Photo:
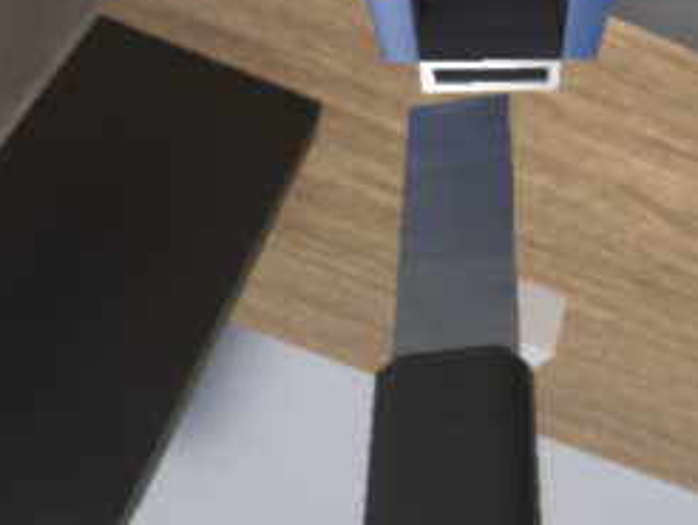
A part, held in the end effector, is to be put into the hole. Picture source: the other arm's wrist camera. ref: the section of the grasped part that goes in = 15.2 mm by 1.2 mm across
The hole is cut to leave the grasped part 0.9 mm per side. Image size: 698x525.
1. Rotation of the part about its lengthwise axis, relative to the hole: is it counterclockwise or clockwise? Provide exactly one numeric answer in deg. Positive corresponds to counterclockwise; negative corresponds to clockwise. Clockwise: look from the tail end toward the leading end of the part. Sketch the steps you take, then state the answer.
Across its leading end, its midline runs from (410, 108) to (508, 93)
Matched to the hole, that would run from (408, 102) to (509, 100)
So it's rolled about 11° counterclockwise
So: 11
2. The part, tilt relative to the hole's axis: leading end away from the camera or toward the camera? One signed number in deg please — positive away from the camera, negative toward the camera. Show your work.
If it were straight, the part would be seen about 52° from end-on
It's seen about 49° from end-on
Its tail end leans 52 - 49 = 3° toward the camera, so its leading end points away from the camera
So: 3
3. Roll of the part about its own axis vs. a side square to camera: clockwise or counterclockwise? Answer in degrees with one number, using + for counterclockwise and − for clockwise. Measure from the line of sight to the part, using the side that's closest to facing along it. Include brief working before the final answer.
Across its leading end, its midline runs from (410, 108) to (508, 93)
Square to the camera, that would run from (408, 100) to (509, 101)
So it's rolled about 14° counterclockwise
So: 14
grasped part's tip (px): (459, 101)
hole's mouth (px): (491, 76)
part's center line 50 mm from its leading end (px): (454, 447)
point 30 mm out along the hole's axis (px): (493, 254)
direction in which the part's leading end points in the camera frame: [-0.02, -0.76, 0.65]
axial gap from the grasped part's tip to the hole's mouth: 4.5 mm
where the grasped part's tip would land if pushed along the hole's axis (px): (459, 77)
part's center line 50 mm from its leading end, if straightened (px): (453, 455)
